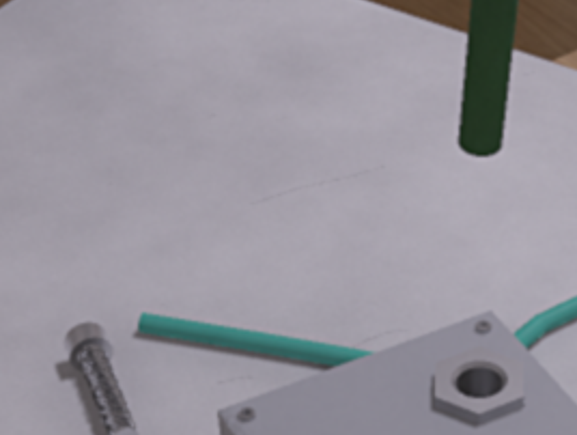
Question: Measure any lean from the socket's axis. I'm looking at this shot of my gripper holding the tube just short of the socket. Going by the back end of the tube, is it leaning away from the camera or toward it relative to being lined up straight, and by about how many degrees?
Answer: Toward the camera, 3°
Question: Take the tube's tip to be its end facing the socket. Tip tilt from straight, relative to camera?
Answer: 3° away from the camera.
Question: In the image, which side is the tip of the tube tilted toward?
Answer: Left
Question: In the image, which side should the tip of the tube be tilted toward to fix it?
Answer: Right
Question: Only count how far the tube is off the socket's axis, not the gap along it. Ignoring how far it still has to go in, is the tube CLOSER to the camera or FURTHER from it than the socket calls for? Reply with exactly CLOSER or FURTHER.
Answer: CLOSER
